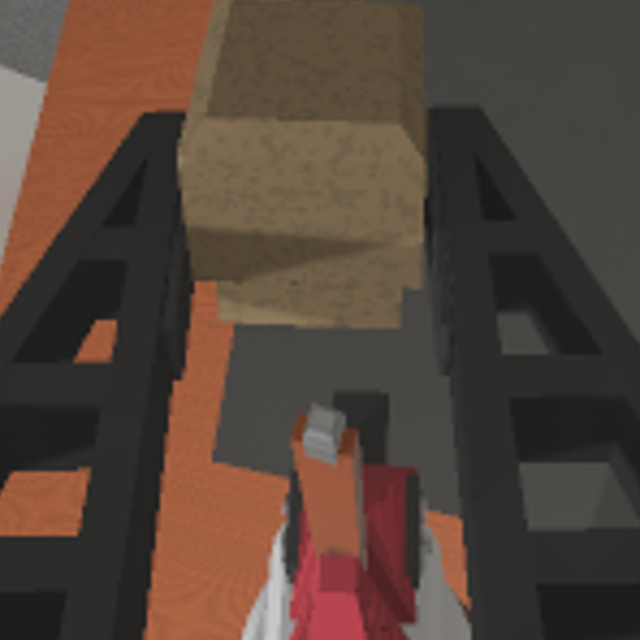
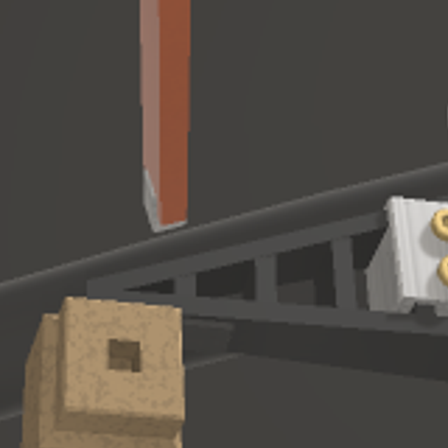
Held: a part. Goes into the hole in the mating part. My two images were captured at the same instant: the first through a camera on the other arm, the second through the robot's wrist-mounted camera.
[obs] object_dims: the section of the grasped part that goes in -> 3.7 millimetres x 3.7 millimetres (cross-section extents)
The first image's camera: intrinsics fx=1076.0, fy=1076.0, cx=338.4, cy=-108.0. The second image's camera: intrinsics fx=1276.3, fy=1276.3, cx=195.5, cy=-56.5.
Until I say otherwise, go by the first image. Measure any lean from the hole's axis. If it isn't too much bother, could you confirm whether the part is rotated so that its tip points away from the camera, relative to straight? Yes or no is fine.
No
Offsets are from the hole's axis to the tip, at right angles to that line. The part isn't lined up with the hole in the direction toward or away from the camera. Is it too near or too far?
Too far
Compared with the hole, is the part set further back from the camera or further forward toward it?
Further back
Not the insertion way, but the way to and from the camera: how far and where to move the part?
2.4 mm closer to the camera
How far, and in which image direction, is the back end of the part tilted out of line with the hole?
2° to the right
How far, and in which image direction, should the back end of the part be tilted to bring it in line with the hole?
2° to the left
